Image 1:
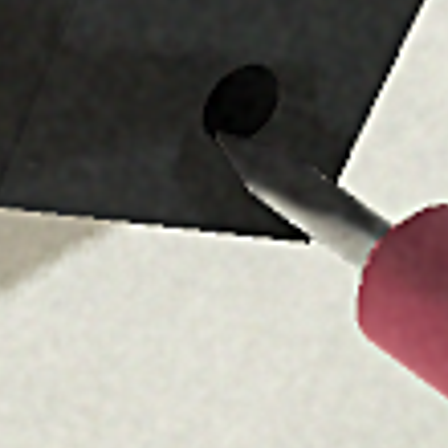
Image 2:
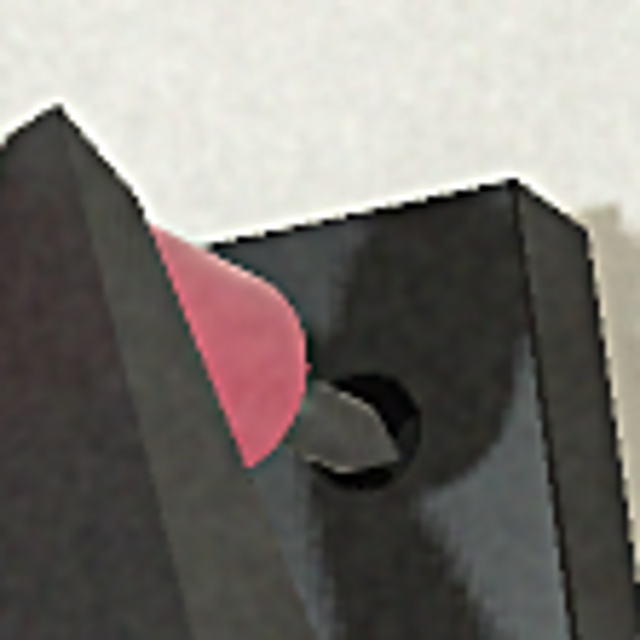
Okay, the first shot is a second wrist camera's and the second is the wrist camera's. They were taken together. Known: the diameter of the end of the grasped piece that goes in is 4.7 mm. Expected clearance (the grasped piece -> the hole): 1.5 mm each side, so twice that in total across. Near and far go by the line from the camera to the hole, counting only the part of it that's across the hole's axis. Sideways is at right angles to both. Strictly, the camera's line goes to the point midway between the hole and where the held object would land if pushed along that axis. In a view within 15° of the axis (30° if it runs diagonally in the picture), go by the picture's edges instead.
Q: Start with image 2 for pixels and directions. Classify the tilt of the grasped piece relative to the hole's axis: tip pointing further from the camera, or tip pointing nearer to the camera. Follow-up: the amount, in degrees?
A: 6° nearer
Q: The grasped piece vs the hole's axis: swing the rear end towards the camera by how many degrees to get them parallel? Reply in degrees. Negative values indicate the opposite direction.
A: 6
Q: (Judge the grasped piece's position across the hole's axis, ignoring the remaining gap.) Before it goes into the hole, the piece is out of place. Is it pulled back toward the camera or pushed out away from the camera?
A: Pulled back
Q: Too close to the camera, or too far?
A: Too close.
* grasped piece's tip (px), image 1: [218, 135]
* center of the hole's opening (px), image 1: [243, 106]
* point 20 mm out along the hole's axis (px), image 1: [372, 228]
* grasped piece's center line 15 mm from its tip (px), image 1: [329, 214]
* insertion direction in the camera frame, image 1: [-0.67, -0.51, 0.54]
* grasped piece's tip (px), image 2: [395, 456]
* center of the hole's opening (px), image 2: [361, 430]
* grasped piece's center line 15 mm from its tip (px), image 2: [292, 411]
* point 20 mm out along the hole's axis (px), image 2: [248, 387]
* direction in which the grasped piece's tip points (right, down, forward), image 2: [0.50, 0.34, 0.80]
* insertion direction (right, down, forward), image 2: [0.42, 0.29, 0.86]
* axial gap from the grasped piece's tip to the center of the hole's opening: 1.2 mm
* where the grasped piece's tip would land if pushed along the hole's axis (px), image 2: [401, 458]
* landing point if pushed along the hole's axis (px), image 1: [211, 128]
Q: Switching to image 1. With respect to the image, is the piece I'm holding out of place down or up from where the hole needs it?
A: down
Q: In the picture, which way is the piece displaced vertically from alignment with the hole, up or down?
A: Down
